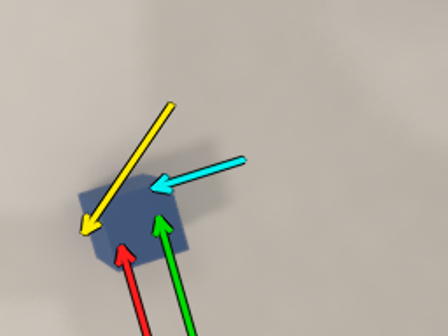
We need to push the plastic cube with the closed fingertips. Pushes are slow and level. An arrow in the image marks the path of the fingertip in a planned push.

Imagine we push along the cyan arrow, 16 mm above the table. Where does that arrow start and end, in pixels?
From (242, 160) to (154, 188)

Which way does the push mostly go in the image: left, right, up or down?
left

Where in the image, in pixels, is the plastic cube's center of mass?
(130, 220)

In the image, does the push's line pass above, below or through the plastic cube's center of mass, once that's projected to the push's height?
Above it

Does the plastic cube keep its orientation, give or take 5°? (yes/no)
no
